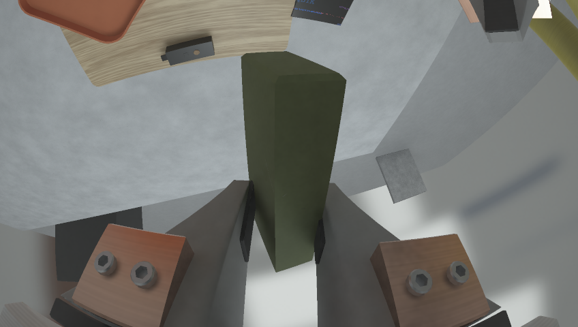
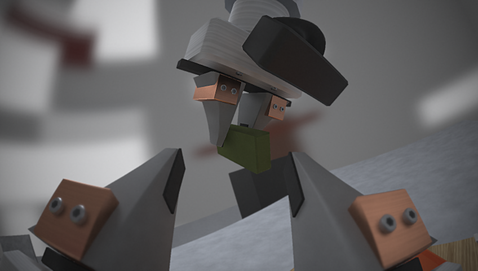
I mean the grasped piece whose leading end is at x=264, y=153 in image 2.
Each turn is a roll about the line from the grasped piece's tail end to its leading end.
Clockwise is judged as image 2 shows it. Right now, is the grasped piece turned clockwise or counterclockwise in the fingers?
Counterclockwise

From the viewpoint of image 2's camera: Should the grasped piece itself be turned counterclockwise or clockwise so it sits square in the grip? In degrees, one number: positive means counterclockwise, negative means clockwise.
-22.2

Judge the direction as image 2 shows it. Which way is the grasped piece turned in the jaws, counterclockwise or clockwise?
Counterclockwise

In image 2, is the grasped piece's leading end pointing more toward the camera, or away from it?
Toward
